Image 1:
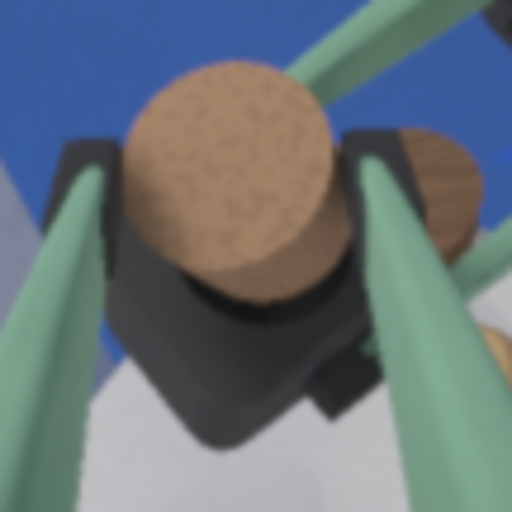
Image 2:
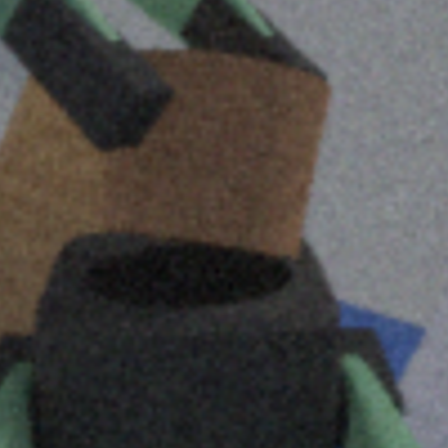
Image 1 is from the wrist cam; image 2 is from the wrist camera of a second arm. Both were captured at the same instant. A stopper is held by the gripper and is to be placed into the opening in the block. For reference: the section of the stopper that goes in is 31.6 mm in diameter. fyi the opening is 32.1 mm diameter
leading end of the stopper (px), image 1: (267, 215)
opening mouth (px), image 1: (264, 237)
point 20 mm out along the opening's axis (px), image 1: (273, 192)
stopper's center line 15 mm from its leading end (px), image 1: (242, 186)
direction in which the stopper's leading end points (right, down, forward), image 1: [0.32, 0.47, 0.82]
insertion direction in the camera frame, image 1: [-0.01, 0.54, 0.84]
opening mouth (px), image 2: (188, 272)
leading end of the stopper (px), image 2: (198, 243)
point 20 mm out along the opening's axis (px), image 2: (185, 143)
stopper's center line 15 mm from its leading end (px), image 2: (212, 144)
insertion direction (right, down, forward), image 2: [0.02, 0.97, 0.25]
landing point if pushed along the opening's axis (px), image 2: (198, 275)
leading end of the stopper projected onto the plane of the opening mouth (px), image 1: (265, 226)
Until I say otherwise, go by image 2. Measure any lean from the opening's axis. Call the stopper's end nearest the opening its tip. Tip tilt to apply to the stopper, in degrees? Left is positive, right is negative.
-9°
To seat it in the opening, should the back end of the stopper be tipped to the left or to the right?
left
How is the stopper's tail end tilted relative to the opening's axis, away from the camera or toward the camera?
away
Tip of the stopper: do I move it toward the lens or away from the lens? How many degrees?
Away from the lens, 17°
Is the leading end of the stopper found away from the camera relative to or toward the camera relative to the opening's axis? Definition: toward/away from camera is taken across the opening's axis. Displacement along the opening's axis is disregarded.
toward
